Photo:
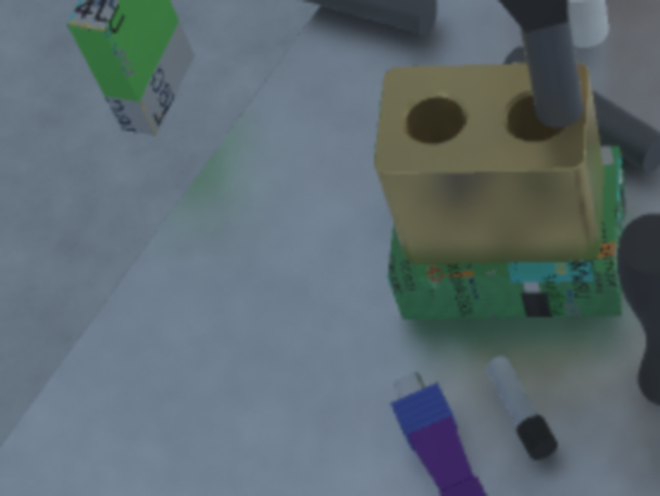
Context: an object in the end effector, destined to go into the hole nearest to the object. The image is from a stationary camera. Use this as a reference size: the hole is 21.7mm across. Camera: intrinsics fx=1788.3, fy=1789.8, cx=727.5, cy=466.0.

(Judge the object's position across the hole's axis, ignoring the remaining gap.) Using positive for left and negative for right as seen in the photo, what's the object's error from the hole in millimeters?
-9 mm
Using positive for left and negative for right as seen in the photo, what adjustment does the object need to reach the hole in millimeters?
+9 mm
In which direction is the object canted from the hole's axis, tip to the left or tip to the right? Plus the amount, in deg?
left, 0.4°
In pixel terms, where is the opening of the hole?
[535, 115]
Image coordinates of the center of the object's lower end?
[559, 109]
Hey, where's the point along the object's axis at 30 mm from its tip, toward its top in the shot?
[549, 52]
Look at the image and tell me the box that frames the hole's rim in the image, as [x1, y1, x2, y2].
[506, 92, 565, 139]
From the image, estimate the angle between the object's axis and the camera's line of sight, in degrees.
40.7°
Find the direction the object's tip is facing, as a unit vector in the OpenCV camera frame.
[0.03, 0.48, 0.88]
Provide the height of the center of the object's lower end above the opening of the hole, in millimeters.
2 mm
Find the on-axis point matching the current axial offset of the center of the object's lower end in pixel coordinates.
[535, 111]
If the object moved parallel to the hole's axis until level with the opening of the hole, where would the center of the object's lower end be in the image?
[560, 112]
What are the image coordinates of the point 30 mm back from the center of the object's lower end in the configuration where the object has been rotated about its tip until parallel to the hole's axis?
[549, 53]
